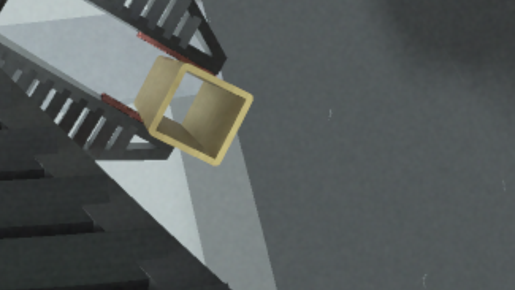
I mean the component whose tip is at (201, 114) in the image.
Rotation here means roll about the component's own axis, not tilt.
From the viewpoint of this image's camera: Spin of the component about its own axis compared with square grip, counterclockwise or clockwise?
Counterclockwise
